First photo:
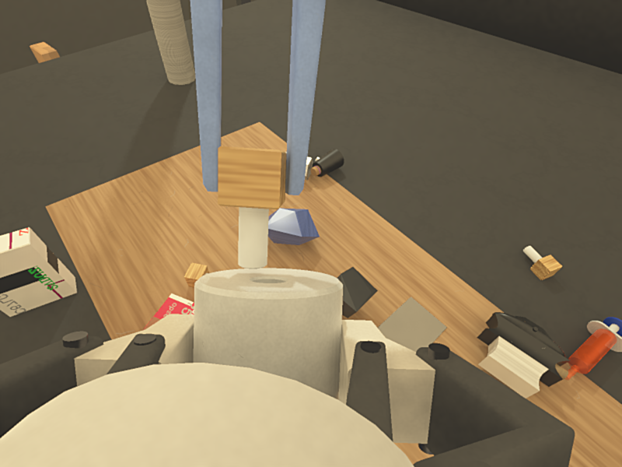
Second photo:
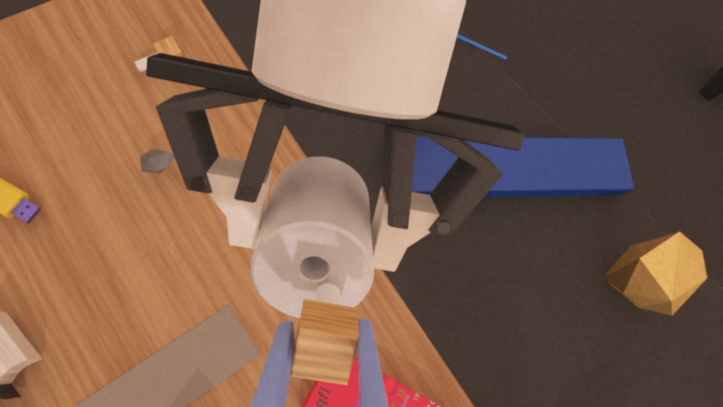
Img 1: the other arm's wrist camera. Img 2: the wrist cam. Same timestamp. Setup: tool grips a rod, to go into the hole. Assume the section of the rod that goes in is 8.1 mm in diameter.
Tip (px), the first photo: (252, 264)
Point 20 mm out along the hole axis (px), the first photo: (271, 204)
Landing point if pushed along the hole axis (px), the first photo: (252, 274)
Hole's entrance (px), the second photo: (314, 269)
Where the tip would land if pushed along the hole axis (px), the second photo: (328, 288)
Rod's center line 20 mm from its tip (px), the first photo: (254, 194)
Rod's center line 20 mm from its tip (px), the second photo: (325, 331)
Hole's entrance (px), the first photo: (269, 279)
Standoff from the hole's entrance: 2.8 mm
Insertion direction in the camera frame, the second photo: [-0.02, -0.50, 0.87]
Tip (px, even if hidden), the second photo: (327, 293)
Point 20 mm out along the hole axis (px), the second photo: (309, 313)
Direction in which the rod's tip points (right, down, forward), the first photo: [-0.06, 0.98, 0.21]
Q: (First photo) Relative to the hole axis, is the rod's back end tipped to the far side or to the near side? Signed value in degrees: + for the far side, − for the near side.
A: -9
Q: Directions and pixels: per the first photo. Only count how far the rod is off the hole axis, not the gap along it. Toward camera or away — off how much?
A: 7.3 mm away from the camera.
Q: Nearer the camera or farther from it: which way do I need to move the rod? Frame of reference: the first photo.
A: Nearer the camera.
